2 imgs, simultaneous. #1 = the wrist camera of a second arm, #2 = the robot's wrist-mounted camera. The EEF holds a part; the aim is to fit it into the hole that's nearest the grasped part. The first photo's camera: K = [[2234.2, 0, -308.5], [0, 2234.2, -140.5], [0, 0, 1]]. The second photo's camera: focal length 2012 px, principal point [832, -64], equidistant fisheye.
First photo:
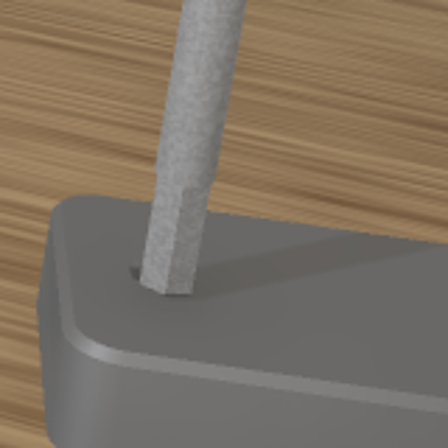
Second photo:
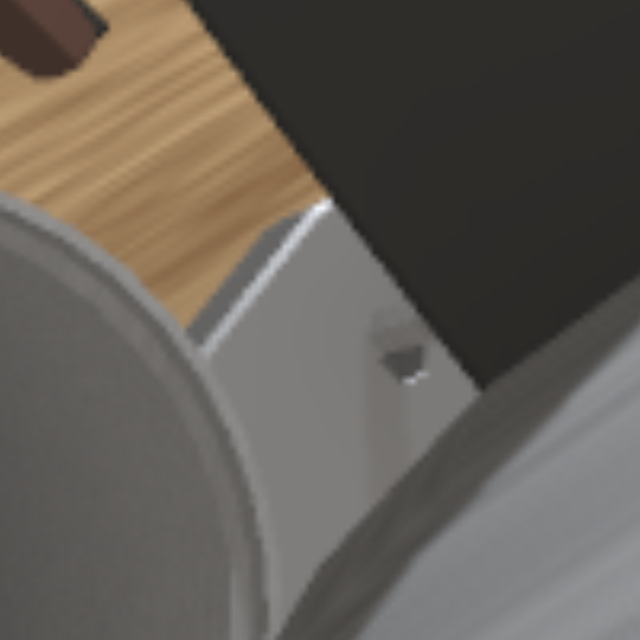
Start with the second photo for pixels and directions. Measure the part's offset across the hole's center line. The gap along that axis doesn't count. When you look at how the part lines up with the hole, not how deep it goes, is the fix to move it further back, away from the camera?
Yes
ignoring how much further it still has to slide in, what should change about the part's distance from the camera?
make it farther
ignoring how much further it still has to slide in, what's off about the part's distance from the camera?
it's too close
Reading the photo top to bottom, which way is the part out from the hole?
Toward the top
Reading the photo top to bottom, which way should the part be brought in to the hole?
Toward the bottom
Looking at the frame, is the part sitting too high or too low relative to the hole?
Too high
